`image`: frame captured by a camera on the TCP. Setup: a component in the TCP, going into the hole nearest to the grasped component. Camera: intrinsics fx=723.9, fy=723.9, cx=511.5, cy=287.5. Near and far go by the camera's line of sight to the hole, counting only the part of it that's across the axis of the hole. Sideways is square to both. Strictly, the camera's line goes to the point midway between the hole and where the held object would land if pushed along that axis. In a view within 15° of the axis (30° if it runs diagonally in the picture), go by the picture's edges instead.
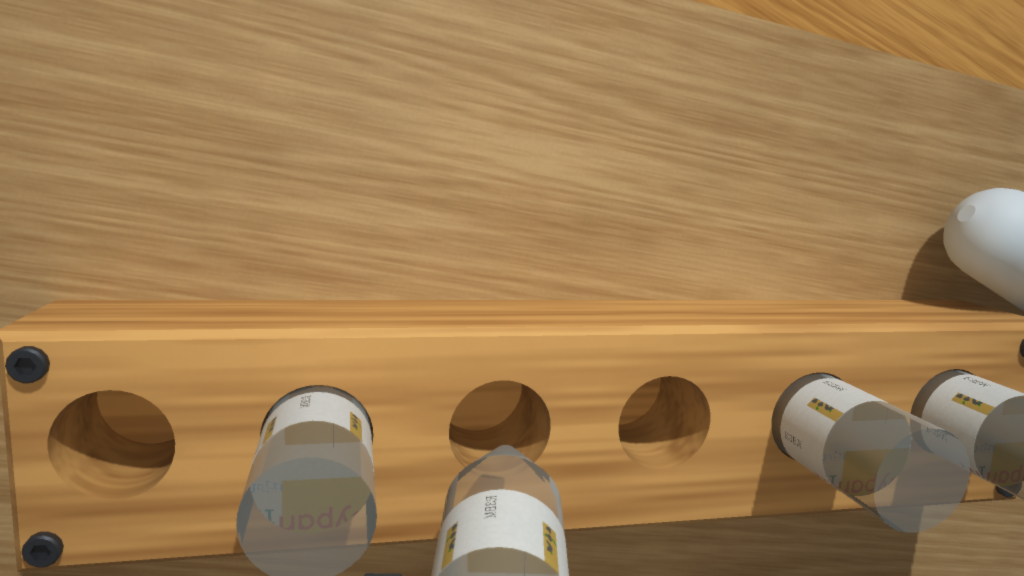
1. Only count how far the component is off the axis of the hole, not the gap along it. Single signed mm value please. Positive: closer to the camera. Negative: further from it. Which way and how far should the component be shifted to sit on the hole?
3.5
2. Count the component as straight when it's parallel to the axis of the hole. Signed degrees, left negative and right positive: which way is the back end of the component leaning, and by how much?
-14°
